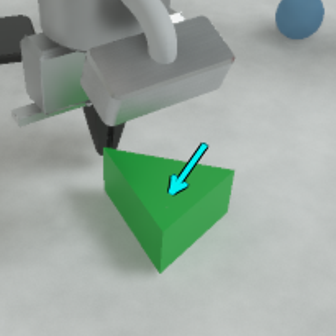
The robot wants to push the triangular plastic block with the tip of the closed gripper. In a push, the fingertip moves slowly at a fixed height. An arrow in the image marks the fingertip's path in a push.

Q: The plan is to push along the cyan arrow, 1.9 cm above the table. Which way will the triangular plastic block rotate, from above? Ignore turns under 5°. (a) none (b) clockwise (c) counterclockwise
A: a
